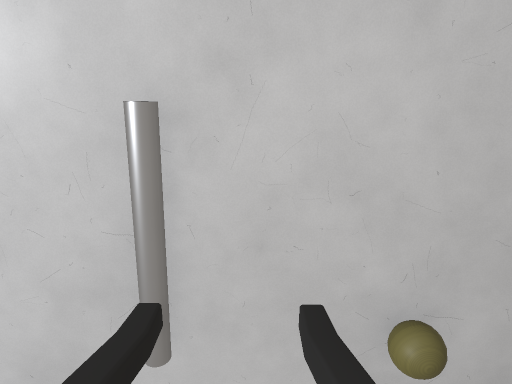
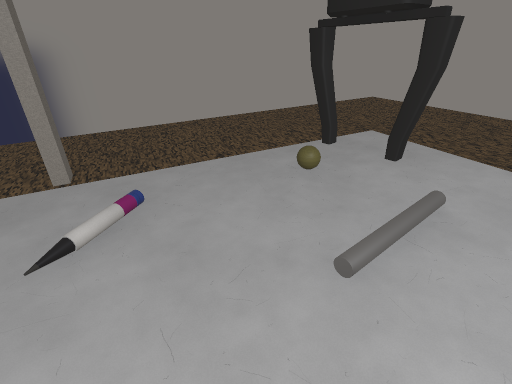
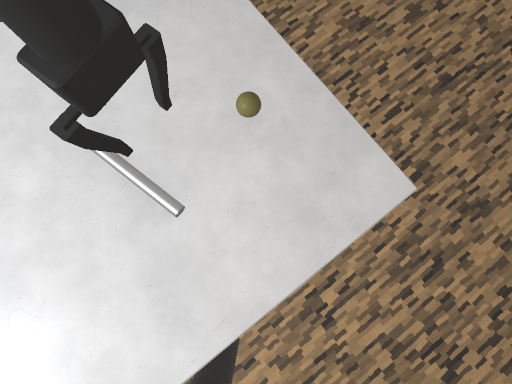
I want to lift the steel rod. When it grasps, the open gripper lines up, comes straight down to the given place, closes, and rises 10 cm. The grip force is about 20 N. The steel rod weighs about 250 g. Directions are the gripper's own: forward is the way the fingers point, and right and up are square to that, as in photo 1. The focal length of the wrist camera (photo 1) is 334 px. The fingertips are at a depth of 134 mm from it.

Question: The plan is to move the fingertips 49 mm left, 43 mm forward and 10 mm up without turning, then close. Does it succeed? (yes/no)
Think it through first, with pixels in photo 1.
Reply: Open fingertips: [88, 245] and [194, 246]
Their height above the table: 22 mm
Way in: clear.
Between the pads: nothing. They close 5 mm short of it.
Answer: no
